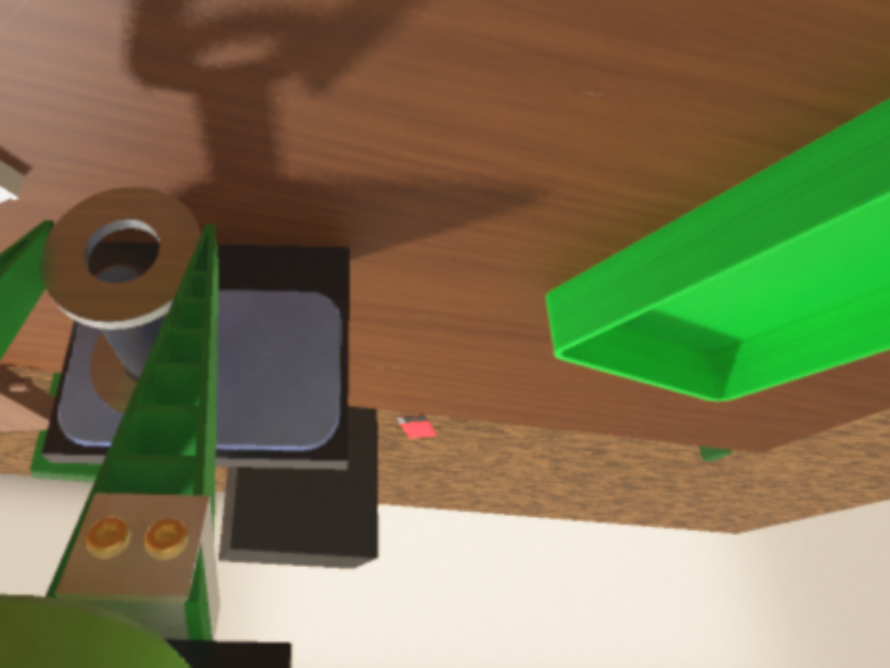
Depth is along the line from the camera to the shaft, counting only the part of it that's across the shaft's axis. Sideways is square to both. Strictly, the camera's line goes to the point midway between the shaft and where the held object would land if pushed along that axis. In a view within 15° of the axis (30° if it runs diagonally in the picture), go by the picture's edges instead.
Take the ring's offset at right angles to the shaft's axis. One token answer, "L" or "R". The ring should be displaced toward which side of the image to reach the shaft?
L

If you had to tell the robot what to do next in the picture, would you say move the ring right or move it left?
I'd say move it left.
